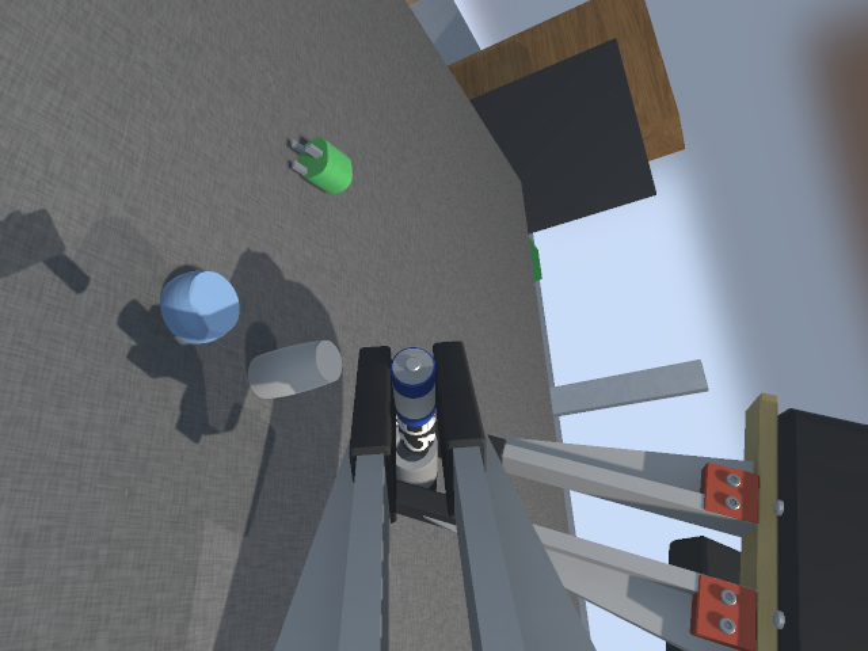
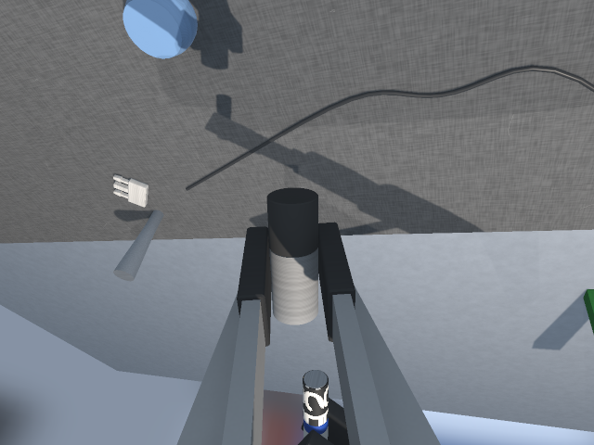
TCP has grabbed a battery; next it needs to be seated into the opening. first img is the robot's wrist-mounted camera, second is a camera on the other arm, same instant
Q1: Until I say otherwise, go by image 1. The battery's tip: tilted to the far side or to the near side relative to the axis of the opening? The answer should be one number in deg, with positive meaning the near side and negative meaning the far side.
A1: 0.0
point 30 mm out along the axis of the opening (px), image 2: [297, 370]
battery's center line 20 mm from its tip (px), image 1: [415, 408]
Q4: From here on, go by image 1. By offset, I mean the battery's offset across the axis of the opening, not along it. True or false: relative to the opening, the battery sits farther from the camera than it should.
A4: False
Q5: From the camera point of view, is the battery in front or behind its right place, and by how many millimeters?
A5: In front, 9 mm
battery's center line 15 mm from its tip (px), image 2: [315, 406]
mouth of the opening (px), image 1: [412, 445]
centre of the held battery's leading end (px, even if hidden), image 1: [417, 436]
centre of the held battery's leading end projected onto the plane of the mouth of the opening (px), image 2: [315, 317]
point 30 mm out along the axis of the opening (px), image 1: [409, 409]
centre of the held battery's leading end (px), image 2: [315, 378]
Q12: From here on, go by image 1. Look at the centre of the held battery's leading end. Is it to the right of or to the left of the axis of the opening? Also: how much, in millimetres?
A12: right, 2 mm
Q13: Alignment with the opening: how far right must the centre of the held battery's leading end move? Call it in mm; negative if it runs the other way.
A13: -2
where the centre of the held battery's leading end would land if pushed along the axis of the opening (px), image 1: [419, 468]
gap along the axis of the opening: 30 mm
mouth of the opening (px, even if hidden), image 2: [295, 310]
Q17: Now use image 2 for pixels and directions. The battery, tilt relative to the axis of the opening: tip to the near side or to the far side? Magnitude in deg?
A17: 0.0 deg
